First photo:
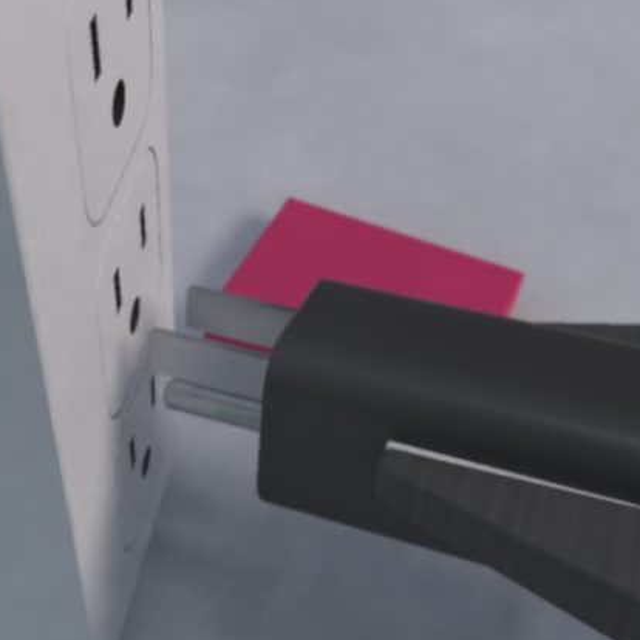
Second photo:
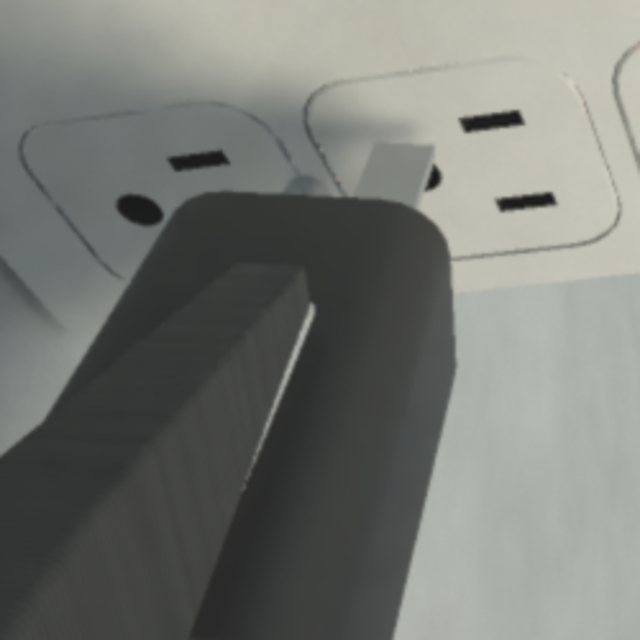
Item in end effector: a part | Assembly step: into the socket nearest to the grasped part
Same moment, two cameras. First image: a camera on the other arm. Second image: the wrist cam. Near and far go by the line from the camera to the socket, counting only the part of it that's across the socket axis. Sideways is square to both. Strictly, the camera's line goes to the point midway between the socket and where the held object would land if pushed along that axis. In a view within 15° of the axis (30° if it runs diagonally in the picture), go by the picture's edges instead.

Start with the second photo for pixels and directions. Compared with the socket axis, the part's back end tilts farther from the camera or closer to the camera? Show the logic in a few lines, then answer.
If it were straight, the part would be seen about 48° from end-on
It's seen about 38° from end-on
Its back end leans 48 - 38 = 10° closer to the camera, so its tip points farther from the camera
Answer: closer
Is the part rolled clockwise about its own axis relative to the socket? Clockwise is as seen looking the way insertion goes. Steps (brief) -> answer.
Across its tip, its midline runs from [287, 189] to [437, 197]
Matched to the socket, that would run from [292, 206] to [434, 181]
So it's rolled about 15° clockwise
Answer: yes
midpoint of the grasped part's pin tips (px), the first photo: [168, 357]
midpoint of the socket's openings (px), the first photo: [132, 285]
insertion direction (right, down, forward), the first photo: [-0.97, -0.17, 0.16]
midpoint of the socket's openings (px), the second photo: [466, 168]
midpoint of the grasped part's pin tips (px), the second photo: [362, 193]
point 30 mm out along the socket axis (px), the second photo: [409, 388]
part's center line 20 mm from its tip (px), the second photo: [314, 314]
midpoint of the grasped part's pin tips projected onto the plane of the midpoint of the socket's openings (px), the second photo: [374, 158]
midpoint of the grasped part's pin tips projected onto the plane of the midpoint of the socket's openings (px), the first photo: [130, 350]
